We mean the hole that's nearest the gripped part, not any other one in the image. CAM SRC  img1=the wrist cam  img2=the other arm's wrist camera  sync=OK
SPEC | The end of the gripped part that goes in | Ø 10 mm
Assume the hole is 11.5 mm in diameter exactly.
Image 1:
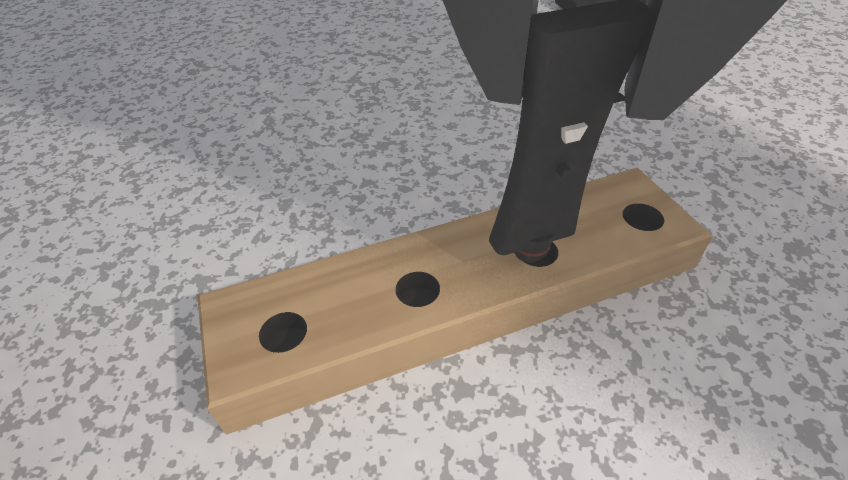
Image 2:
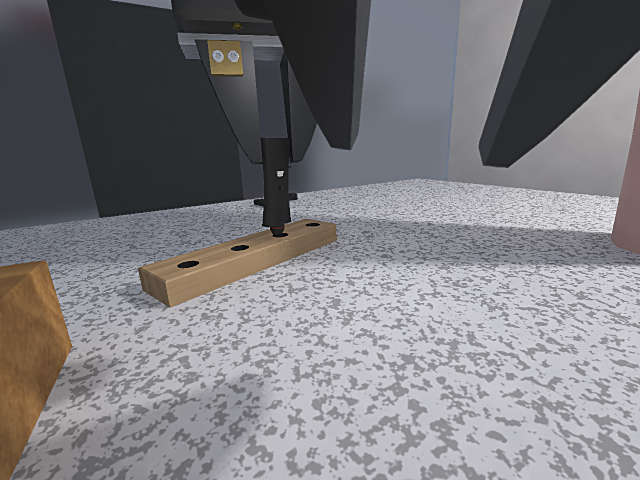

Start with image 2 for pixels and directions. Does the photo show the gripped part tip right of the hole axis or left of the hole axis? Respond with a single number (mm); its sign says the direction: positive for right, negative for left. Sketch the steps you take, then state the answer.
Leading end at (277, 233), hole at (280, 235)
Gap along the axis ≈ 2.5 mm
Pushed straight in, it lands at (277, 236)
Its miss has a component of 2.9 px left
Scale that way ≈ 1.44 px/mm
Offset = 2.9 / 1.44 = 2.0 mm
So: -2.0
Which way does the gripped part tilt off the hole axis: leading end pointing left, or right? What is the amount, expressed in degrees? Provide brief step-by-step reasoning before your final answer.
Leading end at (277, 233)
50 mm back along its center line: (275, 158)
If it were straight, that would be at (271, 158)
The difference has a component of 4.6 px right
At about 1.56 px/mm, that's 4.6 / 1.56 = 2.9 mm
Its top leans asin(2.9 / 50) = 3° that way, so its leading end points left
So: left, 3°
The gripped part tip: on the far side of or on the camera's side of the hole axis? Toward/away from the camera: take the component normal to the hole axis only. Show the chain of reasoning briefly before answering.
Image 2: leading end at (277, 233), hole at (280, 235)
Image 1: leading end at (527, 252), hole at (536, 250)
Let g be the gap along the axis, d the offset away from image 2's camera, and s the offset to the right in image 2
s ≈ -2.0 mm
In image 2 it looks 1.4 mm out along the axis: 0.96 g + 0.27 d = 1.4
In image 1 it looks -1.0 mm out along the axis: 0.69 g + 0.73 d - 0.05 s = -1.0
Solving: g = 2.6 mm, d = -3.9 mm
So: camera's side
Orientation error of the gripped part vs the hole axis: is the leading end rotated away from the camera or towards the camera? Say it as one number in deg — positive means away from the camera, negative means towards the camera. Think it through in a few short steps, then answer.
If it were straight, the gripped part would be seen about 75° from end-on
It's seen about 74° from end-on
Its top leans 75 - 74 = 1° towards the camera, so its leading end points away from the camera
So: 1
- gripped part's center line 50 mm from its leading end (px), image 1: (574, 82)
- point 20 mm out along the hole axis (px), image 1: (548, 195)
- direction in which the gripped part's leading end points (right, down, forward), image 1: [-0.02, 0.66, 0.75]
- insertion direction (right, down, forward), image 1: [0.03, 0.69, 0.72]
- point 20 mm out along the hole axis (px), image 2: (278, 207)
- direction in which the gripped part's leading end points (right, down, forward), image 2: [-0.02, 0.95, 0.30]
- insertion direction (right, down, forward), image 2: [0.04, 0.96, 0.29]
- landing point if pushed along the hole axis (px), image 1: (526, 258)
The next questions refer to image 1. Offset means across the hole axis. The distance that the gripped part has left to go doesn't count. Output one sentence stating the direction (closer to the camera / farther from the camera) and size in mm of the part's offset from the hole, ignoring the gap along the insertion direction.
The part is 3.6 mm closer to the camera.
